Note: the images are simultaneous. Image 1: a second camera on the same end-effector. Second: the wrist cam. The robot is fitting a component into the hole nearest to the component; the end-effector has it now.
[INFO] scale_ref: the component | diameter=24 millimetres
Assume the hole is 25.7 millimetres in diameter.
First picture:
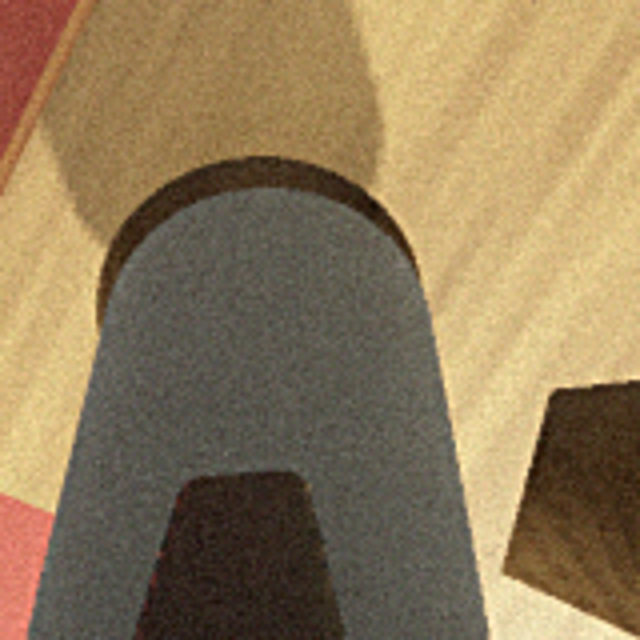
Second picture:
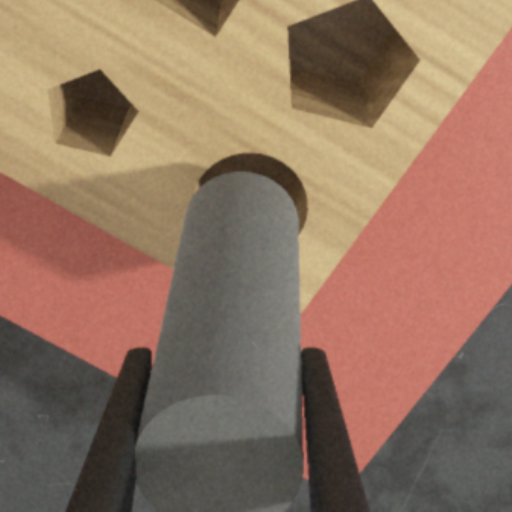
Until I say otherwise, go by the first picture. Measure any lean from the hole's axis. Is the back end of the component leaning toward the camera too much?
Yes
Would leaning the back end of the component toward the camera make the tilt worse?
Yes
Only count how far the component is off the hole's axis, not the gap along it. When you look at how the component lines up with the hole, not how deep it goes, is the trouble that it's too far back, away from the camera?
No
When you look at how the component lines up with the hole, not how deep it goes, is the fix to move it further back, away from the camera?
Yes
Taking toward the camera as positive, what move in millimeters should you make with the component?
-1.7 mm
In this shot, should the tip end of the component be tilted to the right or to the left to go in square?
It should be tilted to the left.
